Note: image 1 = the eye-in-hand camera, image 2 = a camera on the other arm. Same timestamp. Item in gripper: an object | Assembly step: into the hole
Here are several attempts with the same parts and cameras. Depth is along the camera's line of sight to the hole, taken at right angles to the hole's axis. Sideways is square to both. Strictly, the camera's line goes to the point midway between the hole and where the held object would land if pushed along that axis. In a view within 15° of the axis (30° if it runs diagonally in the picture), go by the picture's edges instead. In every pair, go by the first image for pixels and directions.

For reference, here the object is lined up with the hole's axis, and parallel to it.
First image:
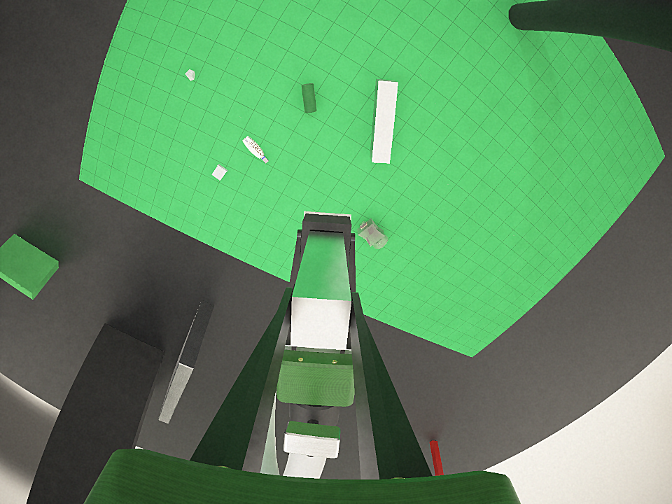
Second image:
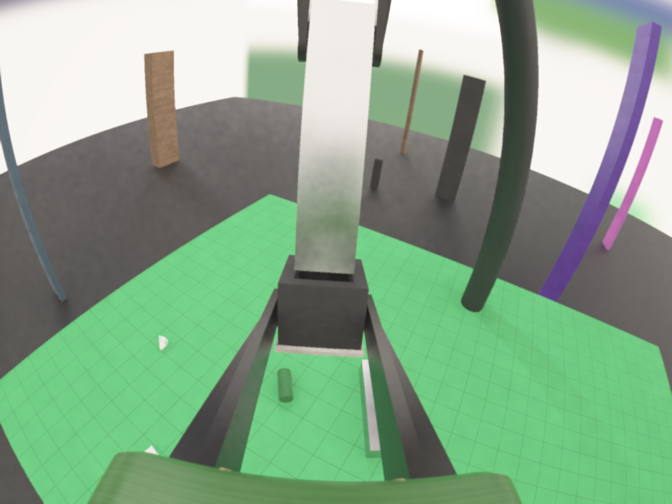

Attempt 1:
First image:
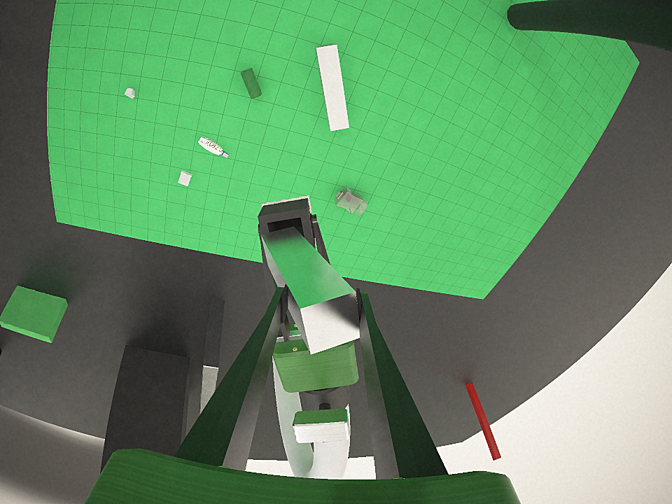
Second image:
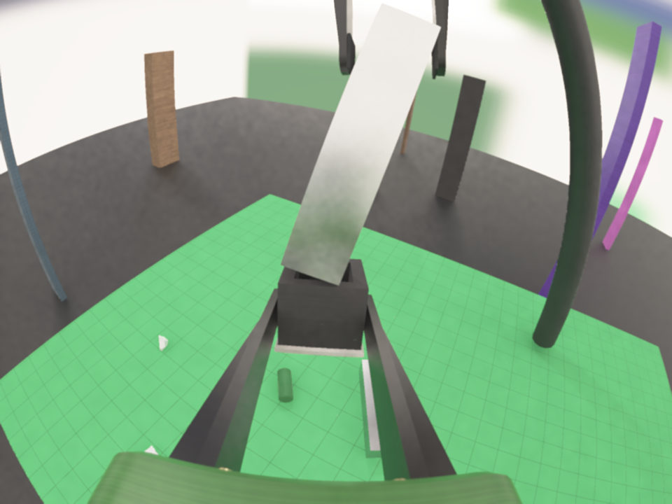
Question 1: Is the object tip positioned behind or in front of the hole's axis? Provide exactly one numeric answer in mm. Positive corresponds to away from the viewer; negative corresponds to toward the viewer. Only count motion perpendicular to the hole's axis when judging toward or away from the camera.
8.3
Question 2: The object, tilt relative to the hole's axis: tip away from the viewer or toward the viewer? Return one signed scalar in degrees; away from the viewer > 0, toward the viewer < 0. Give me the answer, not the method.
7
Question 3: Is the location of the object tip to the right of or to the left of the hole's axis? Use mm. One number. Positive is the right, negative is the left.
-3.5
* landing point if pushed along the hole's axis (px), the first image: (281, 244)

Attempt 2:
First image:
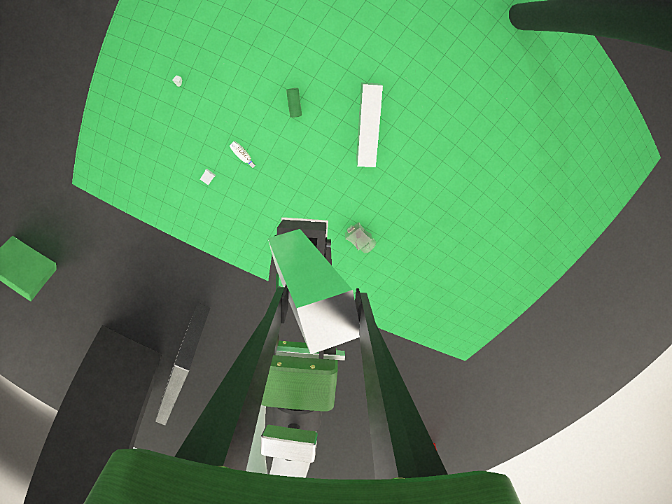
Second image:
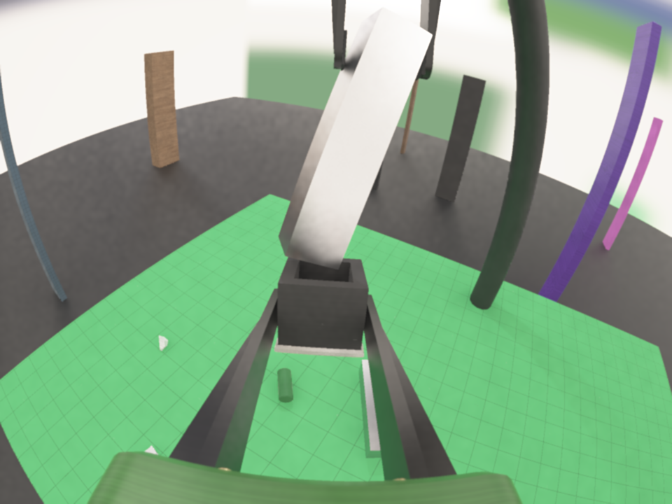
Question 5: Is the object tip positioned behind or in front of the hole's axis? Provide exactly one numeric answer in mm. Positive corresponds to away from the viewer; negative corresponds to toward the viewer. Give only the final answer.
-1.7
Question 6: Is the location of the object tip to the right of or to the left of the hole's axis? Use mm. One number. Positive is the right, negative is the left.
-10.7
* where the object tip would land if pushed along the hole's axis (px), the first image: (289, 246)

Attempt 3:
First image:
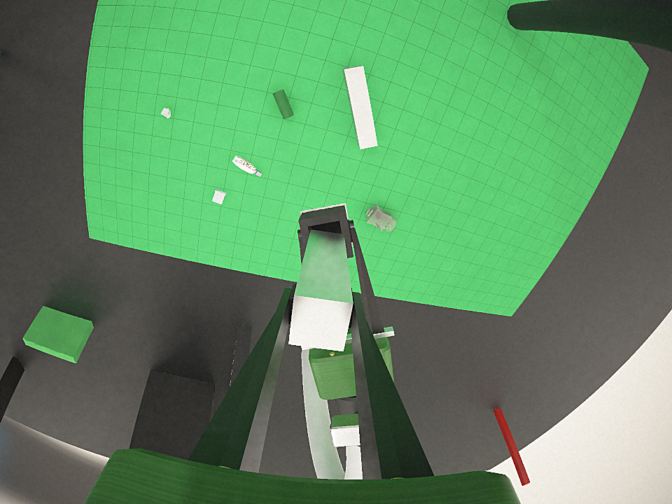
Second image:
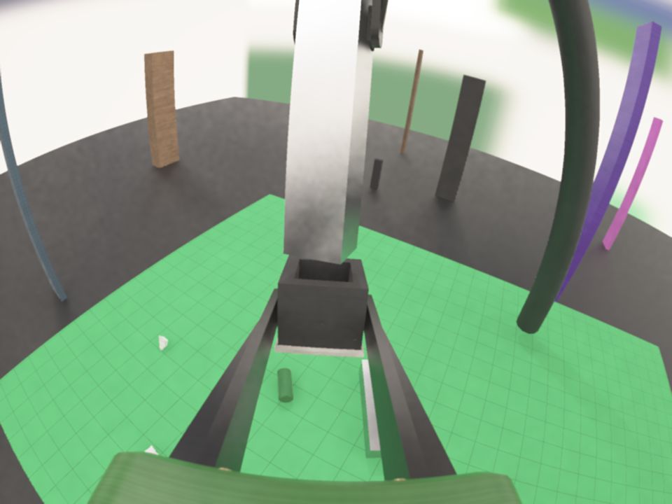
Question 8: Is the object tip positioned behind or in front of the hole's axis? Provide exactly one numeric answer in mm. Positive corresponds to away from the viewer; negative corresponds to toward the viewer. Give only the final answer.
4.4
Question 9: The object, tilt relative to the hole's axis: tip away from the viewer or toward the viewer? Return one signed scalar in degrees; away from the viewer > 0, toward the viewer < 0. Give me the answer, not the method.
0
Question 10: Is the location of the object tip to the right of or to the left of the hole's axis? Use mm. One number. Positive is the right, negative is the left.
-0.7
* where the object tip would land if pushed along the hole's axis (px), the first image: (325, 243)
